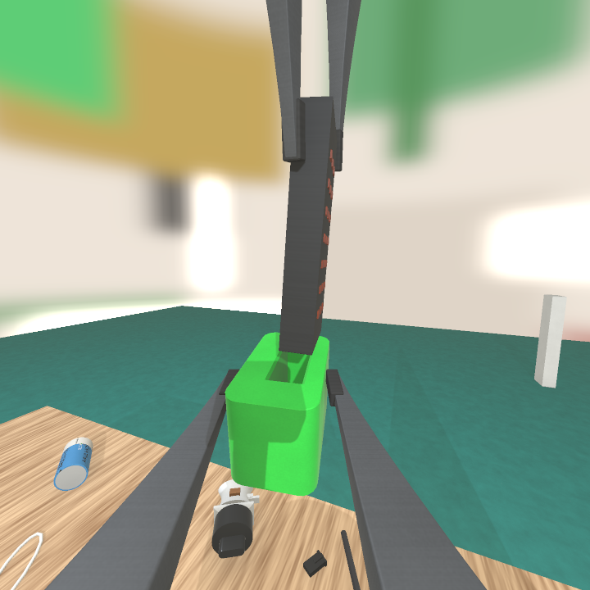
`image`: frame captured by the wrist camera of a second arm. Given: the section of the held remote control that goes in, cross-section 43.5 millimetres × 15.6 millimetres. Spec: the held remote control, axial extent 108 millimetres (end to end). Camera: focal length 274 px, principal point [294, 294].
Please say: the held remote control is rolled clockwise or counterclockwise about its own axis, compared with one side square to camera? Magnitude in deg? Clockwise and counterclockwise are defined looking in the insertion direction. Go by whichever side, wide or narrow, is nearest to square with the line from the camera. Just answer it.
Clockwise, 8 deg
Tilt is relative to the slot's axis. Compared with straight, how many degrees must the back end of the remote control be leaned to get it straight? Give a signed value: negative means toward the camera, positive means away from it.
-8°
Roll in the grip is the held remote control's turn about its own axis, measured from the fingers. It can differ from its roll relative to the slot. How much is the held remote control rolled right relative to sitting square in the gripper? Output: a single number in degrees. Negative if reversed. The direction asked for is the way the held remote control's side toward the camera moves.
14
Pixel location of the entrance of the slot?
[293, 357]
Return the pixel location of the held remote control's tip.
[302, 339]
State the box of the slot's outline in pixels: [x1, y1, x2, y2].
[268, 339, 313, 382]
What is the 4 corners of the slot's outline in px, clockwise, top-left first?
[287, 339], [313, 341], [302, 382], [268, 378]
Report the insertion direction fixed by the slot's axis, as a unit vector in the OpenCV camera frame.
[-0.01, 0.96, 0.28]
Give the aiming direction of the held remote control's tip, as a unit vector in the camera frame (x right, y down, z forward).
[-0.07, 0.99, 0.14]
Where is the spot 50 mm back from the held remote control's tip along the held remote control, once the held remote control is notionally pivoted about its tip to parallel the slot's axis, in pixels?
[304, 245]
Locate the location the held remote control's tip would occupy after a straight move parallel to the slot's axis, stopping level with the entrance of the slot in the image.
[302, 357]
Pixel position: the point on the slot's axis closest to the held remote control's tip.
[293, 339]
